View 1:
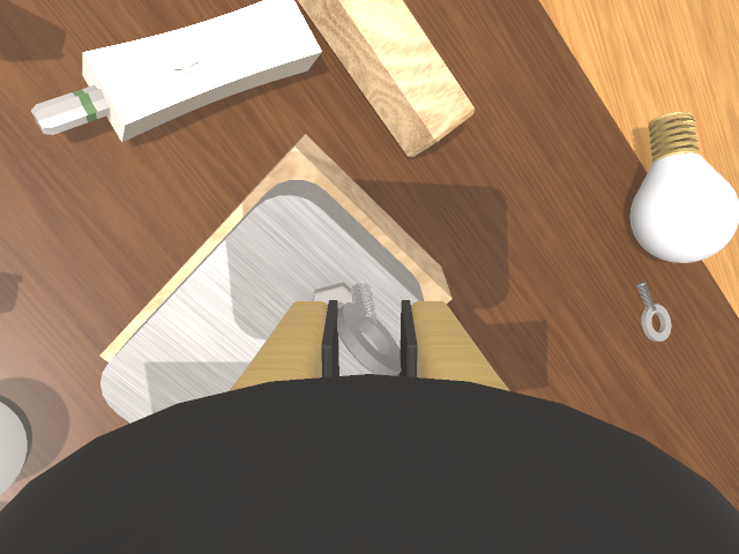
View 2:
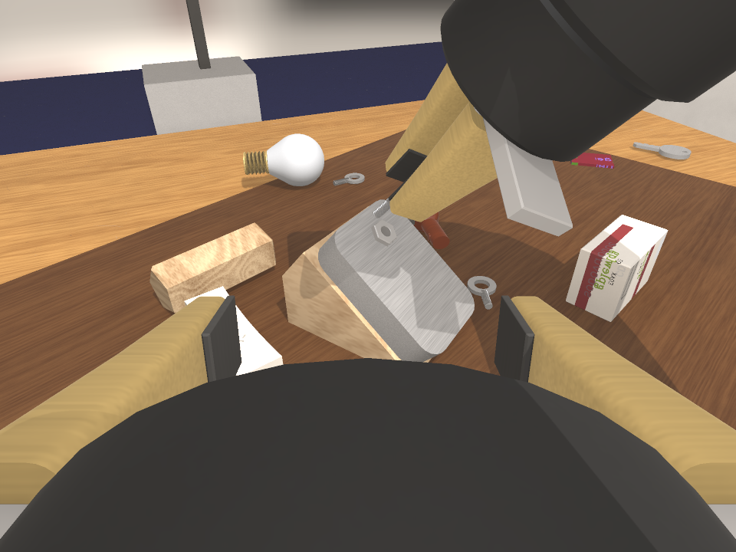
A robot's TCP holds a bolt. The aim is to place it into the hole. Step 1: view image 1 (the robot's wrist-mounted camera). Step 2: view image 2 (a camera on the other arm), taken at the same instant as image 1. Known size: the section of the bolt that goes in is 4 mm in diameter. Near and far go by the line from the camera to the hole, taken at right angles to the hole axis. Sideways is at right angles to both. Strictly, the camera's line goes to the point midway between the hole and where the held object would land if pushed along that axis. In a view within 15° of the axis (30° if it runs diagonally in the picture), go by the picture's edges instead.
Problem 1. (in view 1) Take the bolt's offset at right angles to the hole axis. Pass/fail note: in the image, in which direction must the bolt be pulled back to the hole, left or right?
Left
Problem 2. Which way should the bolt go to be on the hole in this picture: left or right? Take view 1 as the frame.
left
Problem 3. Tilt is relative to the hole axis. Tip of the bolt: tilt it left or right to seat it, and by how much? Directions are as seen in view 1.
Right by 6°
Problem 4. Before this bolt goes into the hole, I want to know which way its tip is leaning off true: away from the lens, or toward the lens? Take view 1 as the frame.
Toward the lens
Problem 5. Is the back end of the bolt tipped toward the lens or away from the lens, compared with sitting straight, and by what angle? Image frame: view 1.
Away from the lens, 7°
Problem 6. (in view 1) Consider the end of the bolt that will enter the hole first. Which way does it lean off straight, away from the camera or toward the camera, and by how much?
Toward the camera, 7°
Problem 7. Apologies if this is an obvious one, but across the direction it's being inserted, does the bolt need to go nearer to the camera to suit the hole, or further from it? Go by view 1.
further
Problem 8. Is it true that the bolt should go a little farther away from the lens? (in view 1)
Yes
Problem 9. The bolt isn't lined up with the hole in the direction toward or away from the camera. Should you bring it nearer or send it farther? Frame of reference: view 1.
Farther
